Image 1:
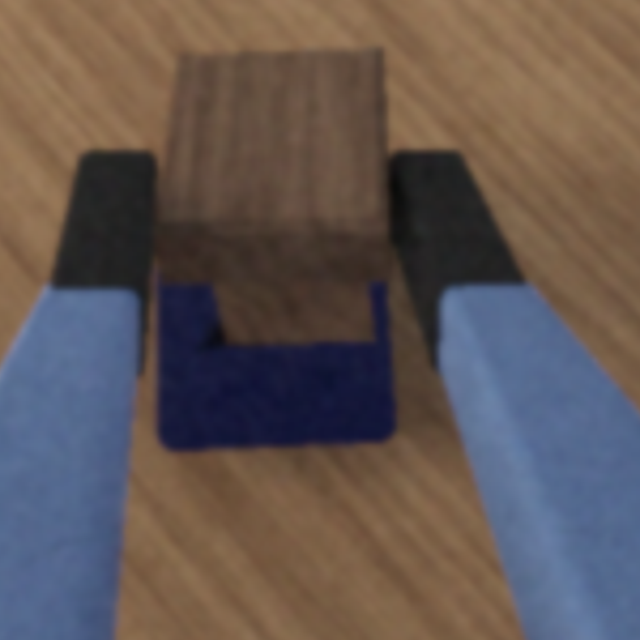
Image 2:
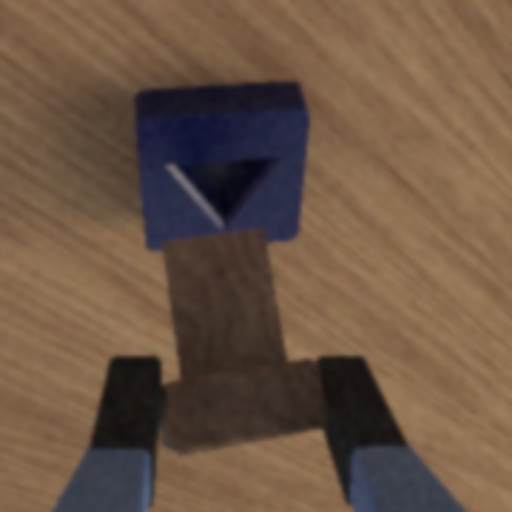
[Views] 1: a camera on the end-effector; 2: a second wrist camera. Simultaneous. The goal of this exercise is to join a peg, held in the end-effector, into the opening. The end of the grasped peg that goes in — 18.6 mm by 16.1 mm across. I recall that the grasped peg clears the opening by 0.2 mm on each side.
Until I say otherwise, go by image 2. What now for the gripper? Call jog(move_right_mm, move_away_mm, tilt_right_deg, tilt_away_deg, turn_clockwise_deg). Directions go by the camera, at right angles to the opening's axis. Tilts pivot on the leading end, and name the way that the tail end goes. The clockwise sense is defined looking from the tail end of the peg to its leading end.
jog(4.3, 0.5, 0, -32, -3)

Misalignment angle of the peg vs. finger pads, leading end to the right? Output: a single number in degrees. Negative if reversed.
-9
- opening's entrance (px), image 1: [271, 303]
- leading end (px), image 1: [302, 302]
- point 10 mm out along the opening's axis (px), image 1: [269, 303]
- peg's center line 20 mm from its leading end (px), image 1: [286, 209]
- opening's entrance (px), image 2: [223, 185]
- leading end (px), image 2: [209, 240]
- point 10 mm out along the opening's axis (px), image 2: [229, 222]
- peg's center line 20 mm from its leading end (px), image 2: [226, 352]
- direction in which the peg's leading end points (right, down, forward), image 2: [-0.16, -0.94, 0.30]
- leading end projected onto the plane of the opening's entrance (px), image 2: [202, 187]
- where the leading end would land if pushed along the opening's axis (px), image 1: [302, 301]

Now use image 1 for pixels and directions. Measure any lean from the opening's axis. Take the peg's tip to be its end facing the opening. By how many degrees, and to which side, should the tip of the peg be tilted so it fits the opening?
5° to the left

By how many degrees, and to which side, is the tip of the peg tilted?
5° to the right
